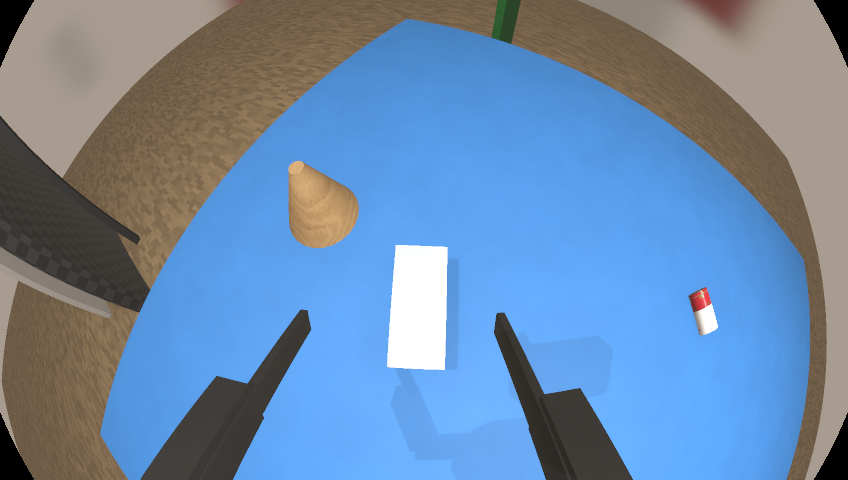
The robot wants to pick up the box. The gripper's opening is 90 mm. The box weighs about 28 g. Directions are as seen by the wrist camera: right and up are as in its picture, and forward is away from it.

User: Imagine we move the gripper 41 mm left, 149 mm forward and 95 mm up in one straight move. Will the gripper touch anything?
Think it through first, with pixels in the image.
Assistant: Path of the gripper's tip: (400, 324) to (371, 184)
Height above the table: 97 mm to -1 mm
After 115 mm, a finger hits the cone at (319, 208).
Answer: Yes.

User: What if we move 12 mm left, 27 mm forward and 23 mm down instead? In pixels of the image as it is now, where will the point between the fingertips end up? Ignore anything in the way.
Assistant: (384, 347)

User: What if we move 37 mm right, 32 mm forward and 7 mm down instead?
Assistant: (467, 319)
